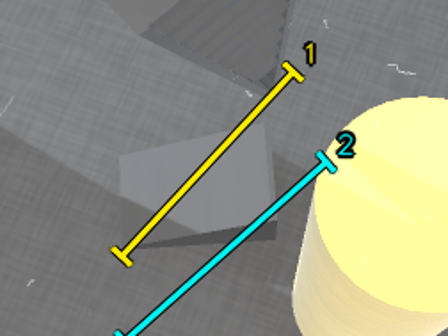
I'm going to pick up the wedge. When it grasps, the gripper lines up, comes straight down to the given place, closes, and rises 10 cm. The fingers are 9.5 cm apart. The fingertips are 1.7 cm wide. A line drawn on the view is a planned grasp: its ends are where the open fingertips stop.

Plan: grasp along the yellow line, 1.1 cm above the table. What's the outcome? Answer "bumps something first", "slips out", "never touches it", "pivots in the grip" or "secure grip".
slips out
